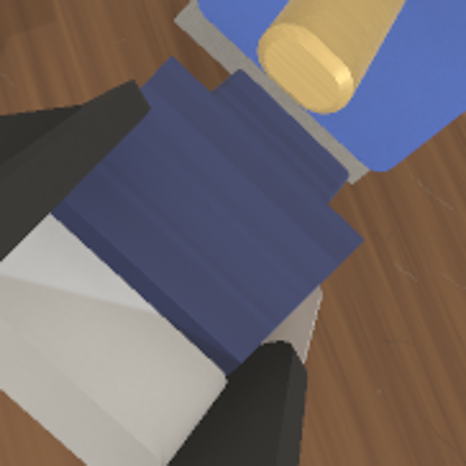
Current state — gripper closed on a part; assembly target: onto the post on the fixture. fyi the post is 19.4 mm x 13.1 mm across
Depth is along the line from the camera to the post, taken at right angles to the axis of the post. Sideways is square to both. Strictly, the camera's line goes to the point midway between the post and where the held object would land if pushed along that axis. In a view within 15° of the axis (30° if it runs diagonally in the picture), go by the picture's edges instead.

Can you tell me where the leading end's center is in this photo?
(266, 152)
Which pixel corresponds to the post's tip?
(301, 75)
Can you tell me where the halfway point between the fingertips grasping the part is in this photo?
(177, 243)
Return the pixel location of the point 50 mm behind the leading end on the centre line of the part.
(83, 341)
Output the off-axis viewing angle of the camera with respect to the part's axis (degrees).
38.9 degrees
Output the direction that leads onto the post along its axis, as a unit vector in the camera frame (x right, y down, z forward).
[0.24, -0.55, 0.80]
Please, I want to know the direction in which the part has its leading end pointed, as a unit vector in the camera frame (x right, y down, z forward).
[0.34, -0.48, 0.81]
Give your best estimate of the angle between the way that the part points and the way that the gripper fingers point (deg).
23.7 degrees
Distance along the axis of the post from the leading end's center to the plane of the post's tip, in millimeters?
24.3 mm
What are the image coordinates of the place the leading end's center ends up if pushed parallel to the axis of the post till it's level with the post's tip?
(312, 80)
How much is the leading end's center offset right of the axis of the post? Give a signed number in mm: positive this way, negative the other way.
2.1
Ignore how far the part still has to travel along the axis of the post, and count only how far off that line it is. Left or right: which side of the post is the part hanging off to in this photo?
right
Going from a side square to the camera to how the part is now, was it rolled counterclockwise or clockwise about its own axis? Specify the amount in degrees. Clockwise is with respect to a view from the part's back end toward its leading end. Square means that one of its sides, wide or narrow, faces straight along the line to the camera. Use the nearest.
counterclockwise, 0.1 degrees
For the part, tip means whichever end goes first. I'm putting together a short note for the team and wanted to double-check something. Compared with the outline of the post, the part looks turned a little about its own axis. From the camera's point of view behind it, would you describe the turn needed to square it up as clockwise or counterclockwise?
Clockwise
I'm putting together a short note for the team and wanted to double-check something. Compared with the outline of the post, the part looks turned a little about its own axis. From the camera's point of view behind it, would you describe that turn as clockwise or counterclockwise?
Counterclockwise
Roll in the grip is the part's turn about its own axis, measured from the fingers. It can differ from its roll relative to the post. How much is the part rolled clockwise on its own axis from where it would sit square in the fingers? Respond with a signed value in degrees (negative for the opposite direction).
-19.3
